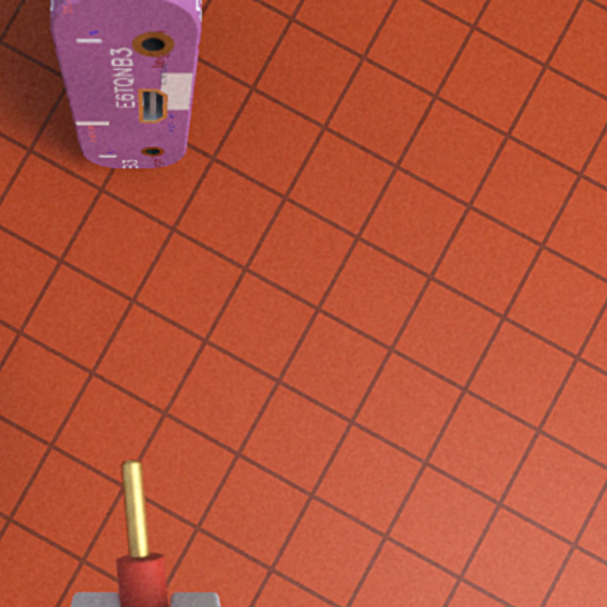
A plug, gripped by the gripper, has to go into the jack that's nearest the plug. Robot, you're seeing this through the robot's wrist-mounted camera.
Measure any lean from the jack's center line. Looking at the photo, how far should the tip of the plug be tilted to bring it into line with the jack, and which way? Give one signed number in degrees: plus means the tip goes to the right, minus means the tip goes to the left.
5°
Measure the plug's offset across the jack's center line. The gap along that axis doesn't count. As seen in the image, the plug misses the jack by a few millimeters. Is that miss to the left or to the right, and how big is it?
To the left, 4 mm
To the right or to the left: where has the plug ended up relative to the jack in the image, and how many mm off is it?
To the left, 4 mm
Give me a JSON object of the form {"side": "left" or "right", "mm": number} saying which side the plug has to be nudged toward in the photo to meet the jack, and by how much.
{"side": "right", "mm": 4}
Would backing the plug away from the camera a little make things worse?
No
